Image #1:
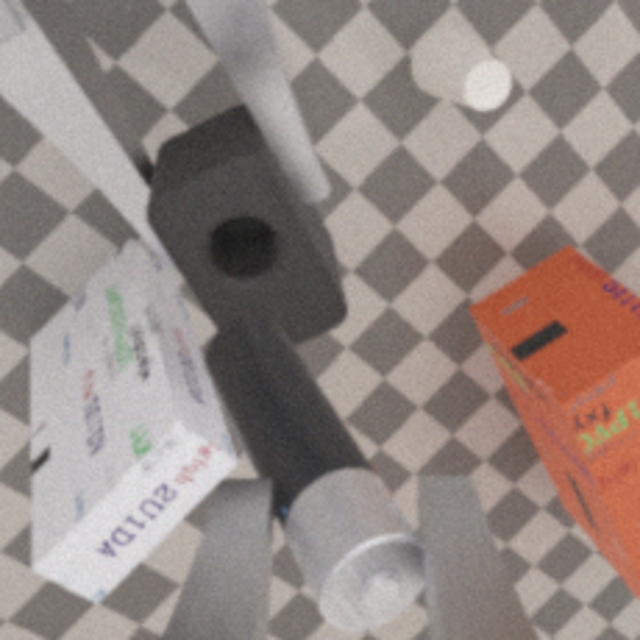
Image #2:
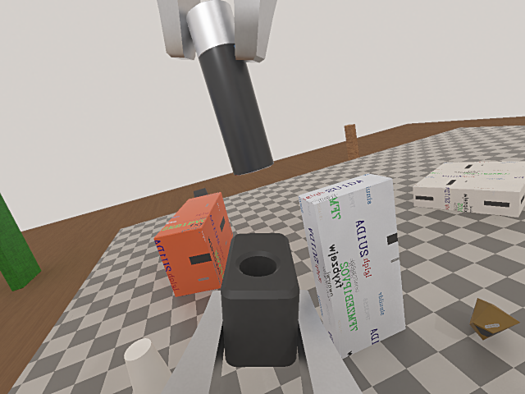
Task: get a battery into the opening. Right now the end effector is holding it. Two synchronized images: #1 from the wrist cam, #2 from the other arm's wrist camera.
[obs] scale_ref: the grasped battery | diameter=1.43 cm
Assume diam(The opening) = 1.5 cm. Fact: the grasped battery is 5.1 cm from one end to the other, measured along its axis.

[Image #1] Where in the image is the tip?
[245, 352]

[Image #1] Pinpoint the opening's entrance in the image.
[243, 251]

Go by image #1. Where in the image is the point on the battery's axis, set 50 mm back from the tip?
[377, 586]

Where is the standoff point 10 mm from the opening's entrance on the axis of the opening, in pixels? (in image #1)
[244, 277]

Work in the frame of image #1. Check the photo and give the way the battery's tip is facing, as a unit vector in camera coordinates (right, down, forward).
[-0.38, -0.37, 0.85]

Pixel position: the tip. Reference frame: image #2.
[254, 169]

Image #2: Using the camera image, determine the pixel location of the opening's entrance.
[258, 262]

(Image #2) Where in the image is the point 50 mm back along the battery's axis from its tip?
[208, 13]

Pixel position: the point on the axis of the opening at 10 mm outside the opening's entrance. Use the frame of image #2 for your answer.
[257, 240]

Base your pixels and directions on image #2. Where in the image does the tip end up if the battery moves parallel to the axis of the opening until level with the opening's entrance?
[255, 265]

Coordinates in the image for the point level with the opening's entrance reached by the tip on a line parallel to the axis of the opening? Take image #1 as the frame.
[242, 241]

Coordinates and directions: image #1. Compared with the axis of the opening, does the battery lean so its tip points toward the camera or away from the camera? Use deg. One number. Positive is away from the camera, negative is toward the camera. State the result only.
+0.6

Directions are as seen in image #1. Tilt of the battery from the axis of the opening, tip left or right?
Left

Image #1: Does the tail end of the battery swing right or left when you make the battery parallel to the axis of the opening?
Left

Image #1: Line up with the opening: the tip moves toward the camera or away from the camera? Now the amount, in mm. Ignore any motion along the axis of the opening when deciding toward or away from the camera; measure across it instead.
Away, 2.4 mm

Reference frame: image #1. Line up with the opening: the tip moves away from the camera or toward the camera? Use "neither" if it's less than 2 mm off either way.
Away

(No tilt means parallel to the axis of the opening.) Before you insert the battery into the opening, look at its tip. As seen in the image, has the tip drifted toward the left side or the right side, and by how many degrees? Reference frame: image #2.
The right side, 15.4 degrees

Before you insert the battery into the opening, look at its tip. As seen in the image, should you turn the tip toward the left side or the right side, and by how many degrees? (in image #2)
The left side, 15.4 degrees
